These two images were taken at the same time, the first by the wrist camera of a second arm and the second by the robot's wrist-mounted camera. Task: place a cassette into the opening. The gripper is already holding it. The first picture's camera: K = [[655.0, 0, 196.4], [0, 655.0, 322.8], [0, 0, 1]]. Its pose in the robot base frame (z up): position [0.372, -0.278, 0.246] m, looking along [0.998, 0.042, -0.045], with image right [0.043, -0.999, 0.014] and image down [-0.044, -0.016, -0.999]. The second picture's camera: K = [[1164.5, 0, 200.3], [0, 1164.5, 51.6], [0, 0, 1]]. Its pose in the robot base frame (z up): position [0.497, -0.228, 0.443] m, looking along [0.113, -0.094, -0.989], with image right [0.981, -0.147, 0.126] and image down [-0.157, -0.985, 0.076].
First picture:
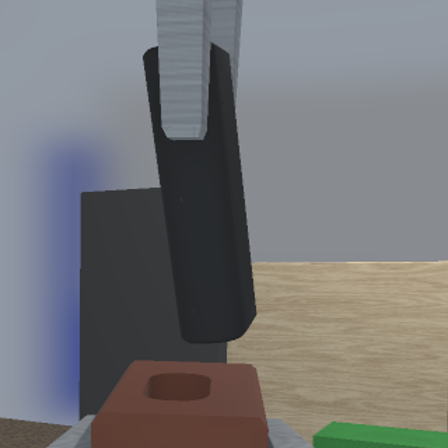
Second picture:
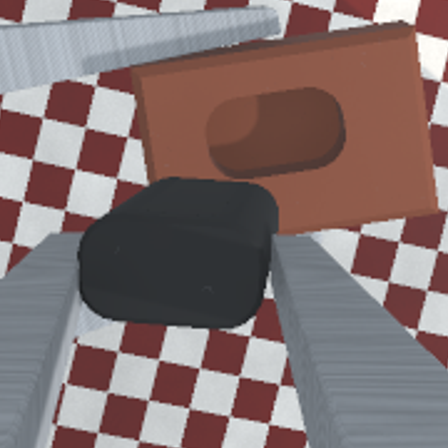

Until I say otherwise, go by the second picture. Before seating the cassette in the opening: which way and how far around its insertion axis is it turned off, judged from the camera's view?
clockwise 12°

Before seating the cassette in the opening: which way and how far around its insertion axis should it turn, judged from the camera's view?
counterclockwise 12°

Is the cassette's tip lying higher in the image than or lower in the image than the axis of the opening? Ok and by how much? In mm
12.3 mm lower

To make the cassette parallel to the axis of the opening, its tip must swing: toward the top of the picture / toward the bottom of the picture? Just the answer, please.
up

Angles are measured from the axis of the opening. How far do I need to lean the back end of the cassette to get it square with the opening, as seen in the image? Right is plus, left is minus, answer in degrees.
6°

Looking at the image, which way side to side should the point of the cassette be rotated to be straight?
Left

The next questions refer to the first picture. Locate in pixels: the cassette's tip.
(220, 328)

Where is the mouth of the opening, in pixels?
(178, 385)

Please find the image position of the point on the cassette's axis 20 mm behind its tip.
(209, 238)

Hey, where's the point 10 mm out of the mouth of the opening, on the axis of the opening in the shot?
(178, 346)

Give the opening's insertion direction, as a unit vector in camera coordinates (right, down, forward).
[-0.02, 0.99, 0.16]

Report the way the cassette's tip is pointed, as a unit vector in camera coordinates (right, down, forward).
[0.12, 0.96, 0.24]

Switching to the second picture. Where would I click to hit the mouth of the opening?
(275, 133)

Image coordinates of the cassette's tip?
(209, 218)

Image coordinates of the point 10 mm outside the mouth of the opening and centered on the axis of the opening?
(280, 143)

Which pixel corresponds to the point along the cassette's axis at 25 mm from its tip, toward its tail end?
(195, 237)

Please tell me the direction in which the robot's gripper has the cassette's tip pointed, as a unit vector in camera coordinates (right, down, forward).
[0.10, 0.02, 1.00]

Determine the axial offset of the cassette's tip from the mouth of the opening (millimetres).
17.3

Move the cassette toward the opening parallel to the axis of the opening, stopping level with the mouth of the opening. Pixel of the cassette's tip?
(207, 196)

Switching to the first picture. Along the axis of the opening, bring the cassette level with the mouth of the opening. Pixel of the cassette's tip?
(218, 403)

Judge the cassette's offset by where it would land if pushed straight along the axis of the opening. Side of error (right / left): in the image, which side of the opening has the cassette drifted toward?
Right

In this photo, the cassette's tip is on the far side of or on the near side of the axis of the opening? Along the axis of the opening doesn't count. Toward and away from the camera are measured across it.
near side
